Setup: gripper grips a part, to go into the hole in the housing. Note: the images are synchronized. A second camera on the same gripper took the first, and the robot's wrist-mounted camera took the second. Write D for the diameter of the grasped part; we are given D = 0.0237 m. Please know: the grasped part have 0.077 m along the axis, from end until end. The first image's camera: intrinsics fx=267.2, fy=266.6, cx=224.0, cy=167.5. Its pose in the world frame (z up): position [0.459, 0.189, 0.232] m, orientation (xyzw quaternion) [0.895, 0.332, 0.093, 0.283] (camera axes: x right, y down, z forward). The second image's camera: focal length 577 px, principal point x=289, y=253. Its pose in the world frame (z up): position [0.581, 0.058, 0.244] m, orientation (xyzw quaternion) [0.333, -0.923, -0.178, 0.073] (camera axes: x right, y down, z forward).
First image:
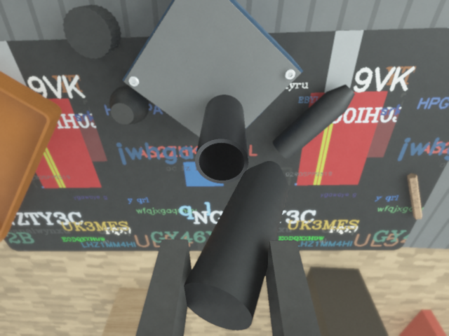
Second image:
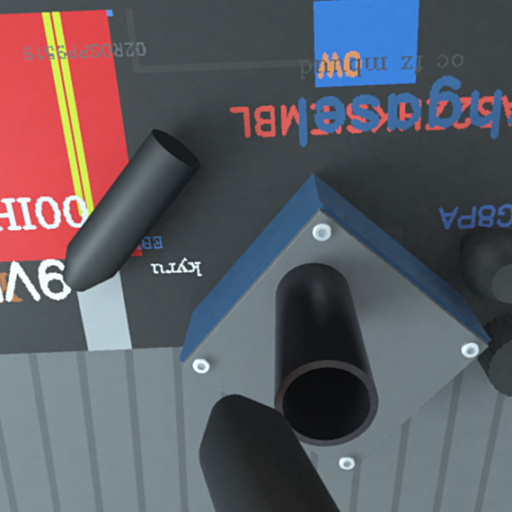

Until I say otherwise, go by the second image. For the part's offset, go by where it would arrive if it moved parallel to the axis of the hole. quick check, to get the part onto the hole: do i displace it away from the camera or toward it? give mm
away from the camera, 1 mm
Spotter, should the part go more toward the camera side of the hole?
No
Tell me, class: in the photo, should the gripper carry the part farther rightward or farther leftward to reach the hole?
It should carry it farther rightward.
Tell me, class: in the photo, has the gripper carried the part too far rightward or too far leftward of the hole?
It has carried it too far leftward.
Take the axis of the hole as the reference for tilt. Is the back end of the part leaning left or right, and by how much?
Right, 19°
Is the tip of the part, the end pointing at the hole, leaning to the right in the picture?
No
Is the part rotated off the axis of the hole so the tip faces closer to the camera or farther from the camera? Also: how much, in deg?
1° farther
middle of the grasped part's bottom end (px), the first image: x=270, y=170
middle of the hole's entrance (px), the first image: x=221, y=162
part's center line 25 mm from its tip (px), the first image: x=258, y=200
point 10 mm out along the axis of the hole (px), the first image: x=221, y=173
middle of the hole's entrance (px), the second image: x=326, y=404
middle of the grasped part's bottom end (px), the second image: x=231, y=412
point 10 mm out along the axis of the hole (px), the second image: x=329, y=428
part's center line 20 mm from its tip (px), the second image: x=253, y=461
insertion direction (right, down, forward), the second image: [-0.02, -0.38, 0.93]
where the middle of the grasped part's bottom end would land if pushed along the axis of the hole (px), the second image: x=232, y=402
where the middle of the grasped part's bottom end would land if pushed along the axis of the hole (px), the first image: x=269, y=165
